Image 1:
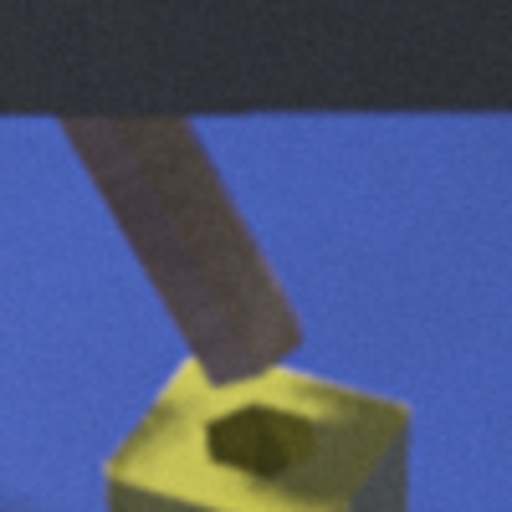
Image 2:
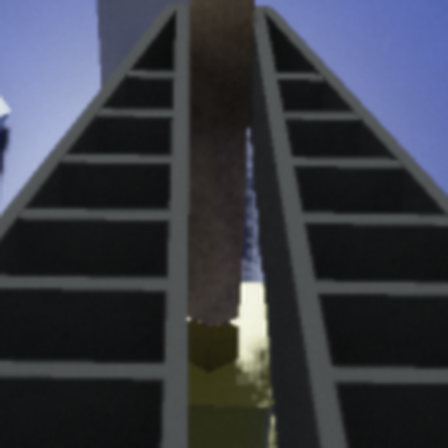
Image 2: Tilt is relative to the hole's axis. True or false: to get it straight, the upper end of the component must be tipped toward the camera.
True
